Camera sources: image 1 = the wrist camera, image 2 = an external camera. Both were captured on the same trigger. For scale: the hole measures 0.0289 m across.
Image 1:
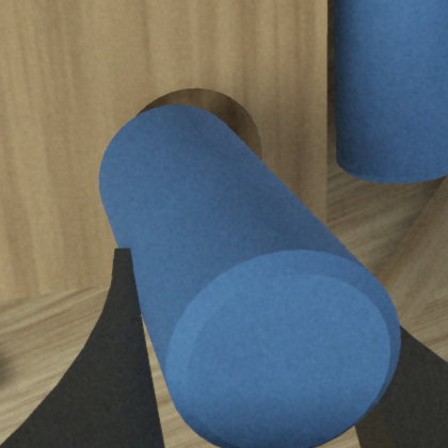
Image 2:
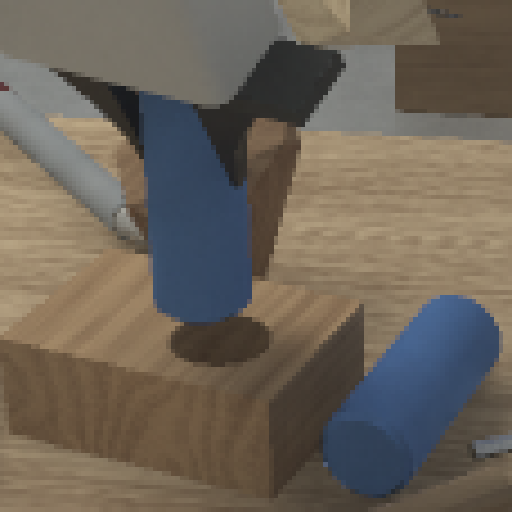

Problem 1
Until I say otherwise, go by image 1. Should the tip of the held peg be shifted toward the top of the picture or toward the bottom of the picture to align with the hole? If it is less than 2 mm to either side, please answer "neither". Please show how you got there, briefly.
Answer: Leading end at (169, 174), hole at (189, 161)
Gap along the axis ≈ 9.5 mm
Pushed straight in, it lands at (160, 160)
Its miss has a component of 2.2 px toward the top of the picture
Scale that way ≈ 4.95 px/mm
Offset = 2.2 / 4.95 = 0.4 mm
Answer: neither
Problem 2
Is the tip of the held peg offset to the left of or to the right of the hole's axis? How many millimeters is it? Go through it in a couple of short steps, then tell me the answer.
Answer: Leading end at (169, 174), hole at (189, 161)
Gap along the axis ≈ 9.5 mm
Pushed straight in, it lands at (160, 160)
Its miss has a component of 28.8 px to the left
Scale that way ≈ 5.03 px/mm
Offset = 28.8 / 5.03 = 5.7 mm
Answer: left, 5.7 mm
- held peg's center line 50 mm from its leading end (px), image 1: (236, 283)
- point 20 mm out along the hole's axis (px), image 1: (212, 194)
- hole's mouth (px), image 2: (220, 339)
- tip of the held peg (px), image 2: (203, 303)
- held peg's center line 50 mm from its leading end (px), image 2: (193, 136)
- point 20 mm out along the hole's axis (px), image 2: (217, 275)
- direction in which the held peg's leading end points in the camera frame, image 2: [0.00, 0.87, 0.48]
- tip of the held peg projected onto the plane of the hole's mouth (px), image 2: (204, 333)
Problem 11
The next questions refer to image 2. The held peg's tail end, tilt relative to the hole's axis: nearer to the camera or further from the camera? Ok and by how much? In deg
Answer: 0°
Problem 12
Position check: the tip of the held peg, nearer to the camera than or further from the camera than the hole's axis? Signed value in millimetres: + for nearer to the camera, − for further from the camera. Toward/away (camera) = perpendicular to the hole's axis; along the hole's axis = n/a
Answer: -3.9
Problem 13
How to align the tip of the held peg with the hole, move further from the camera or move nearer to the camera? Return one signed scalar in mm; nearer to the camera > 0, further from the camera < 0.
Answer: 3.9
